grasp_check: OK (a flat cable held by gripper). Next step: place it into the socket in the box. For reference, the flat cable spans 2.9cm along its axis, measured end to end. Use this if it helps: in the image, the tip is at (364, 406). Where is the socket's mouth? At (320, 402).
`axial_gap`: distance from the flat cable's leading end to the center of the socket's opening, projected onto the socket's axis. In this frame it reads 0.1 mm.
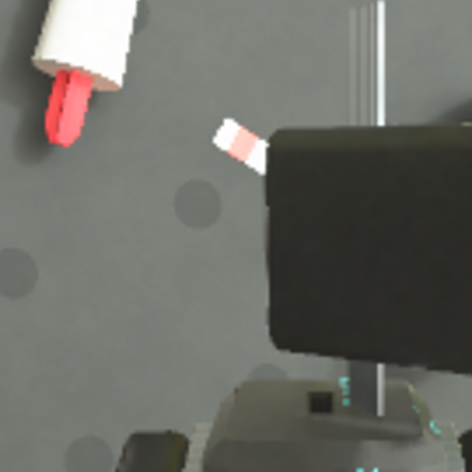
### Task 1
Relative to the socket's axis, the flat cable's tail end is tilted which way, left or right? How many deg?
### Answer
0°

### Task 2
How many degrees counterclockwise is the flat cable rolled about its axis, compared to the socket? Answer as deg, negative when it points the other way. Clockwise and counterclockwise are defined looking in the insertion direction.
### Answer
17

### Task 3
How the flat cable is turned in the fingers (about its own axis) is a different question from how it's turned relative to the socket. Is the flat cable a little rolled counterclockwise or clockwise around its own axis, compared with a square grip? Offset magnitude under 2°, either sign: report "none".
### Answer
clockwise

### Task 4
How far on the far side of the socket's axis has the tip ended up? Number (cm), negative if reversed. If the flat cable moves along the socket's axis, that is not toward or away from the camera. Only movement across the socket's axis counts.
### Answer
-0.24

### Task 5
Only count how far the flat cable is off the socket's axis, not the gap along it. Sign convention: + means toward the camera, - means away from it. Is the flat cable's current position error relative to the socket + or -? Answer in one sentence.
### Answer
The error is +.

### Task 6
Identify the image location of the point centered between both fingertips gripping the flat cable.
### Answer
(337, 234)

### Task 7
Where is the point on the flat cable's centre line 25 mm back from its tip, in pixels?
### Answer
(364, 70)

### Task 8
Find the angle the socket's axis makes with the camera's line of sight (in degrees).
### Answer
79°

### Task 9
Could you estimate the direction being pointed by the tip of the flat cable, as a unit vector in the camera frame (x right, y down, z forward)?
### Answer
[0.01, 0.96, 0.27]

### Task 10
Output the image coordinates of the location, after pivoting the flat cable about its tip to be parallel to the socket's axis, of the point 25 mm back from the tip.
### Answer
(364, 70)

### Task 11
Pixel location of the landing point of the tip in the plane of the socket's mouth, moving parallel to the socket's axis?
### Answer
(364, 408)
